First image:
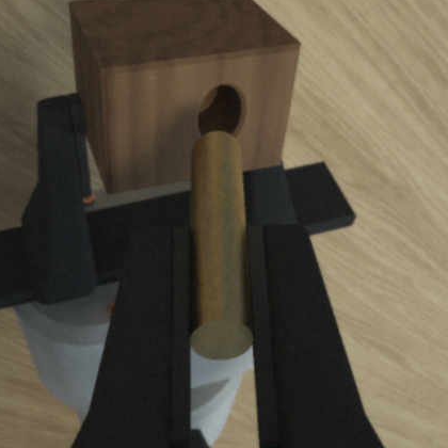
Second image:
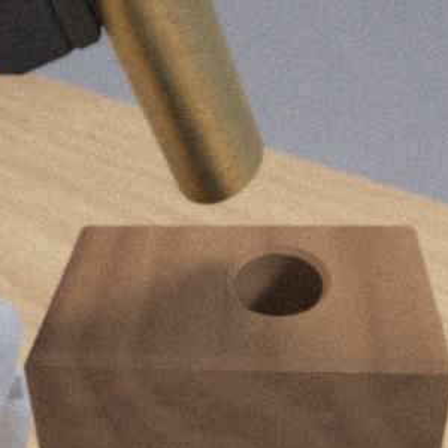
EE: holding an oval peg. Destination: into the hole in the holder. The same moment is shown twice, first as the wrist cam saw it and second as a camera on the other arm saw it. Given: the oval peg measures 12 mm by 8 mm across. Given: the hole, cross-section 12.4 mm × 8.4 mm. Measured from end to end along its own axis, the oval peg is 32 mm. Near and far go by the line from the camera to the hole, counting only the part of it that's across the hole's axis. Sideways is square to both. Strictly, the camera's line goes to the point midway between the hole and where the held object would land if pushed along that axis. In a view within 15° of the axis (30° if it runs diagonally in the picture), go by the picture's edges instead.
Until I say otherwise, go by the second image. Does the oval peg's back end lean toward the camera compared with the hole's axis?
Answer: yes
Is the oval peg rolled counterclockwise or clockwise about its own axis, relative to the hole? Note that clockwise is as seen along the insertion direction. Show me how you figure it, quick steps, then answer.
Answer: Across its tip, its midline runs from (176, 174) to (263, 145)
Matched to the hole, that would run from (176, 173) to (263, 146)
So it's rolled about 2° counterclockwise
=> counterclockwise
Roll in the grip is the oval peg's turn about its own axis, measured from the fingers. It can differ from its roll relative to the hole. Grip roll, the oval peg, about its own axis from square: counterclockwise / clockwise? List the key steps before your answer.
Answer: Across its tip, its midline runs from (176, 174) to (263, 145)
Square in the fingers, that would run from (176, 177) to (263, 143)
So it's rolled about 5° clockwise
=> clockwise
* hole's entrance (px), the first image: (221, 117)
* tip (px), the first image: (215, 156)
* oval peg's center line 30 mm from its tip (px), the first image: (221, 329)
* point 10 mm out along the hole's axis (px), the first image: (243, 148)
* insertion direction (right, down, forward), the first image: [-0.27, -0.59, 0.76]
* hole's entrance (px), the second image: (278, 278)
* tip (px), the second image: (219, 160)
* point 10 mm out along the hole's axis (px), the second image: (281, 175)
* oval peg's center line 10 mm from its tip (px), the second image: (175, 56)
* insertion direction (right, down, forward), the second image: [0.04, 0.79, 0.61]
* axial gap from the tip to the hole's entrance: 11.3 mm
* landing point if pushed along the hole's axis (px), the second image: (221, 277)
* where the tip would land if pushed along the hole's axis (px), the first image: (192, 120)
